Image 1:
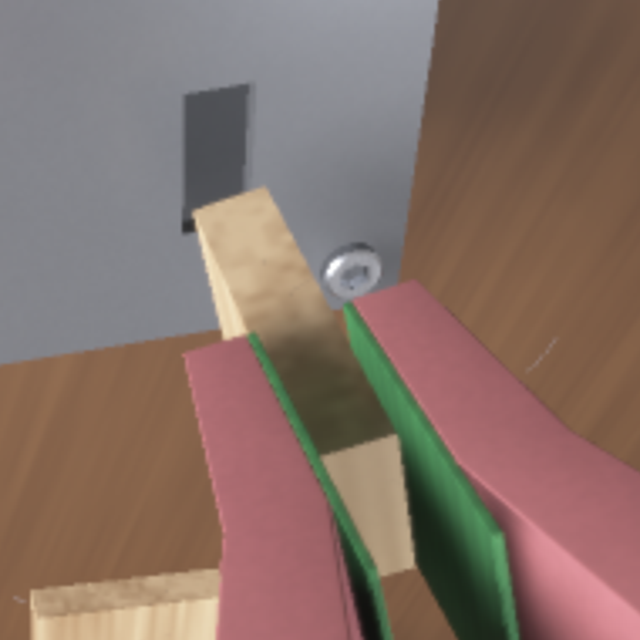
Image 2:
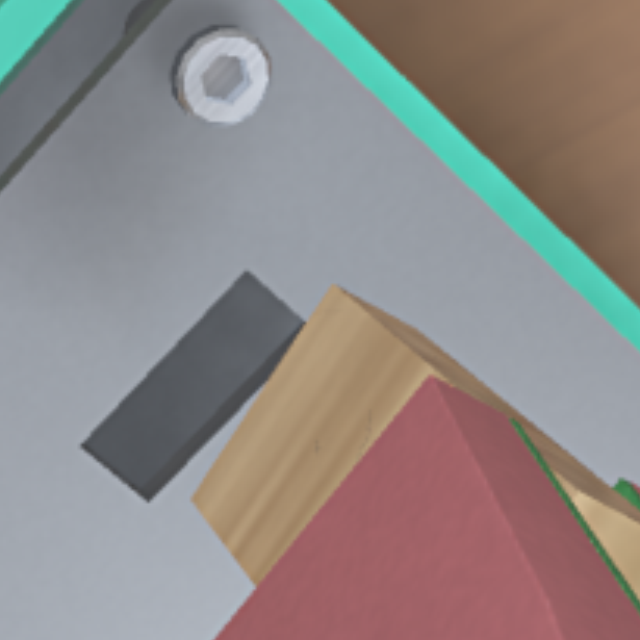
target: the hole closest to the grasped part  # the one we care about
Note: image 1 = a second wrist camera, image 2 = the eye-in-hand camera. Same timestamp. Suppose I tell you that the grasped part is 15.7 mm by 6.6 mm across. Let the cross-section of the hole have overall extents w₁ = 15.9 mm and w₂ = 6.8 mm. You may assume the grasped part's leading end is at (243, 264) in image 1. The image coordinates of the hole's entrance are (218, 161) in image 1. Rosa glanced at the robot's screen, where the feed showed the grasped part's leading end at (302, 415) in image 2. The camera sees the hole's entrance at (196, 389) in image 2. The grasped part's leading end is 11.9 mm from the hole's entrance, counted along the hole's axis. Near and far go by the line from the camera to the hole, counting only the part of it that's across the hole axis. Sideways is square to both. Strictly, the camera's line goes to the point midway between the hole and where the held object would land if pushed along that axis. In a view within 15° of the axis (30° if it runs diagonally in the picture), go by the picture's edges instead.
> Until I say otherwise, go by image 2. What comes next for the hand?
Turn the grasped part 12° clockwise, as seen from its tail end. Move the grasped part 3.1 mm to the left and 2.5 mm toward the bottom of the picture. Then guide it straight in.

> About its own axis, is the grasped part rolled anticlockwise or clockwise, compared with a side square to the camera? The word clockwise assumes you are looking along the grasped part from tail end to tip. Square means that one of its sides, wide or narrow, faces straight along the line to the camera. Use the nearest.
Anticlockwise
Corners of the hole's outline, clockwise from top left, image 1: (184, 94), (256, 81), (249, 223), (182, 234)
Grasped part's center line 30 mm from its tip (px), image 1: (351, 491)
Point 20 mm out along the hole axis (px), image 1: (280, 279)
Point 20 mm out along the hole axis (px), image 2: (290, 506)
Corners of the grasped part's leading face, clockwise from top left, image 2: (332, 283), (418, 329), (274, 540), (190, 499)
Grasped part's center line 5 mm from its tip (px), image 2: (330, 444)
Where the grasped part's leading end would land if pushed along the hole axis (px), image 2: (245, 352)
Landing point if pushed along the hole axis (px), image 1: (209, 196)

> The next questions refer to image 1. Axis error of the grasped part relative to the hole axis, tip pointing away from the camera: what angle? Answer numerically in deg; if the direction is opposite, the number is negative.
-1
